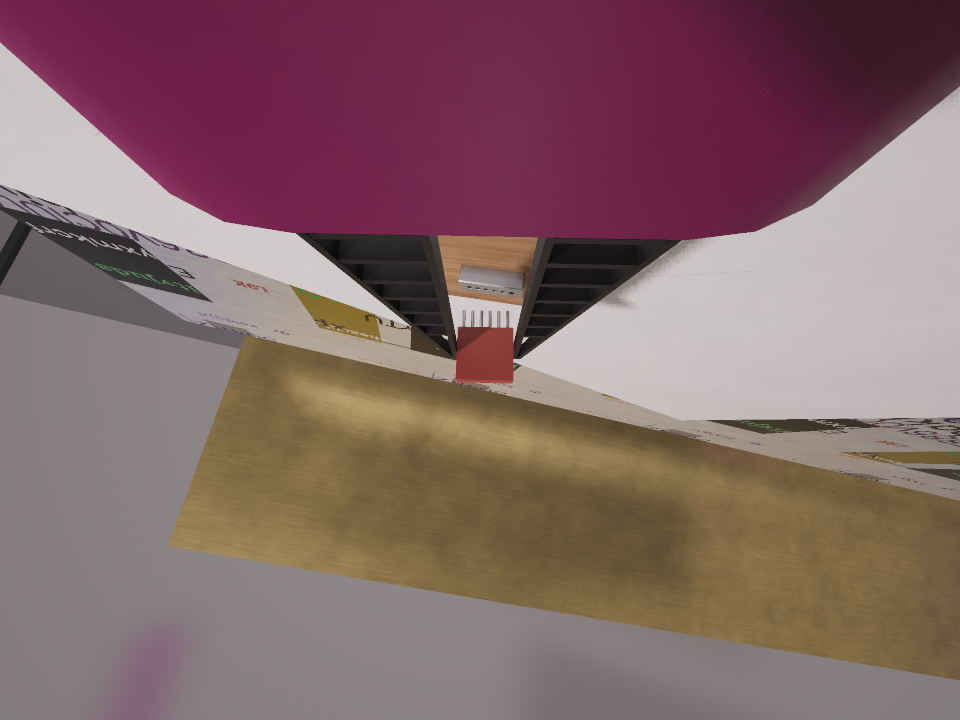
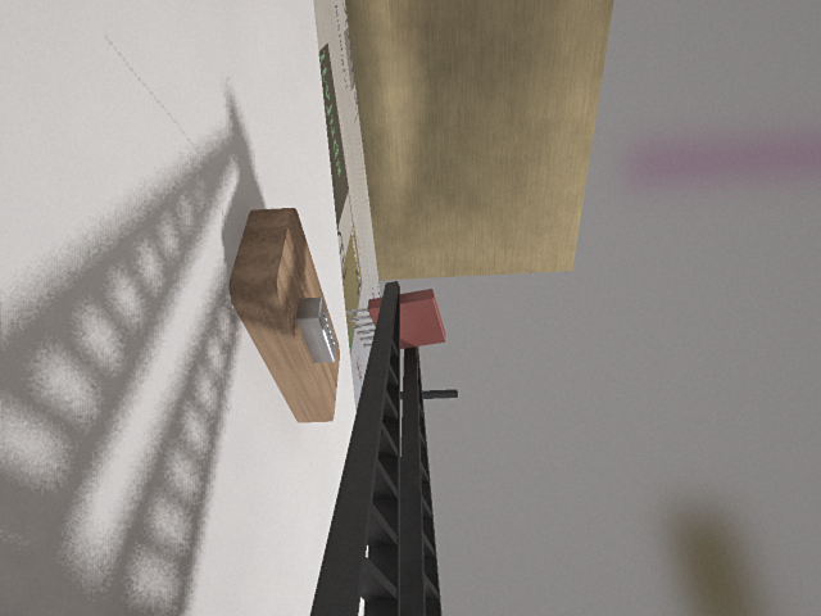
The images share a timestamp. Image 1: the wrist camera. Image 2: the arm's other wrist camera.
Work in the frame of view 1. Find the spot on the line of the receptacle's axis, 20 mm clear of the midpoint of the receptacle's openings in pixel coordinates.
(480, 335)
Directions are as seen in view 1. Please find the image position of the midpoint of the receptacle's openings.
(490, 290)
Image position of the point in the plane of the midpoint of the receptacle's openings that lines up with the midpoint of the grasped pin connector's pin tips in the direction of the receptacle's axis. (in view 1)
(490, 290)
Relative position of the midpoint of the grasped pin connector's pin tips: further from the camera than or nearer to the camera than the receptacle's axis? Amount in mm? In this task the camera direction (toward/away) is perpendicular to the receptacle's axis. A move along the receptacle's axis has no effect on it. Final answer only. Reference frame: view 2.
0.0 mm
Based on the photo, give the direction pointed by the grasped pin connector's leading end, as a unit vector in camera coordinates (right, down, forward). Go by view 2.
[-0.97, 0.16, 0.17]
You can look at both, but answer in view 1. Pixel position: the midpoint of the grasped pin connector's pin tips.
(485, 311)
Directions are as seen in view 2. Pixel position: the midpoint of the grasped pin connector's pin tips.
(355, 329)
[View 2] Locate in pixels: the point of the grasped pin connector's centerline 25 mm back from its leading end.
(427, 318)
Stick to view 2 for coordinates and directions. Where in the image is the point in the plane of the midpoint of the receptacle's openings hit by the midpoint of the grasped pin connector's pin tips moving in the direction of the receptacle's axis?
(328, 331)
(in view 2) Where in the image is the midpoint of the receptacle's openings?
(328, 331)
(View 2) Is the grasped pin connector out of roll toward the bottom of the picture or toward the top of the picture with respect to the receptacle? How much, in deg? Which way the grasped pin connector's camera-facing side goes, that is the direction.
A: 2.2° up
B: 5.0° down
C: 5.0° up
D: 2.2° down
C
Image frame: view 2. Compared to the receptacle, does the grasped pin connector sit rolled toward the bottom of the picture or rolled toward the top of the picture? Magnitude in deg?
up, 5.0°
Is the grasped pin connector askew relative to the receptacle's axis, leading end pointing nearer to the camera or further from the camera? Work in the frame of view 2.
further
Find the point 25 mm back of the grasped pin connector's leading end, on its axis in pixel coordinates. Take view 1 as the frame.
(484, 371)
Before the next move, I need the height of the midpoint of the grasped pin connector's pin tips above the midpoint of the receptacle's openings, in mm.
9.3 mm
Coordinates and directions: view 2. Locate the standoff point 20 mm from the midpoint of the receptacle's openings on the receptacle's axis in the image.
(386, 328)
